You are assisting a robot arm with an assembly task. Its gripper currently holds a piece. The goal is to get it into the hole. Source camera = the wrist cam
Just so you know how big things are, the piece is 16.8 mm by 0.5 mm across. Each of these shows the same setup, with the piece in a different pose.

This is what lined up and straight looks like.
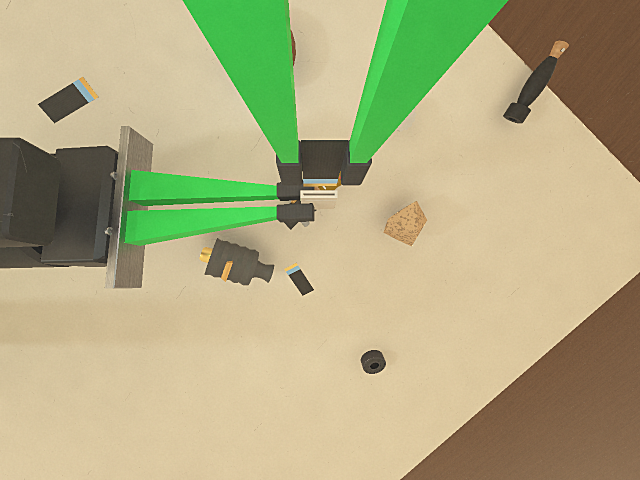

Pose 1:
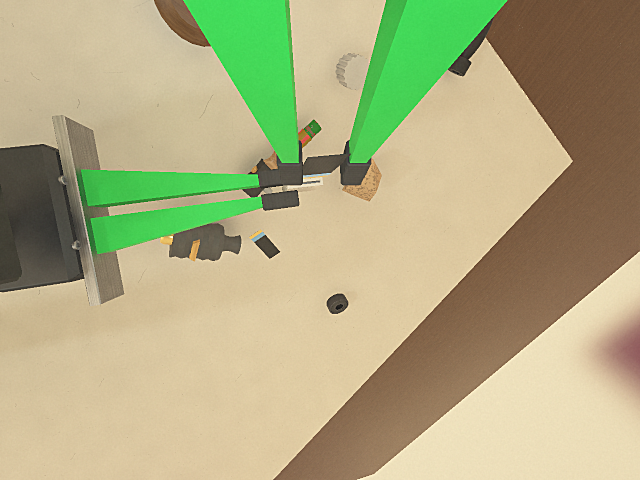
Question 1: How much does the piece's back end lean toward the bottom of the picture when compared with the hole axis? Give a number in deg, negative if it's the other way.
0.7
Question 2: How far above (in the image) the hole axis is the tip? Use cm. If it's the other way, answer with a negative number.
-0.01
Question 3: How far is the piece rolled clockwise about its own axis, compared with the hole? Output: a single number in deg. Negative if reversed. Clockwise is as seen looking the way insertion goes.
0.8
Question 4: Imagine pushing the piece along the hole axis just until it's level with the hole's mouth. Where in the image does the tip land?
(304, 182)
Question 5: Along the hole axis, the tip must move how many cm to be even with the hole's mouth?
Unclear when looking along the axis: about 1.00 to 2.70 cm. A side view would help.
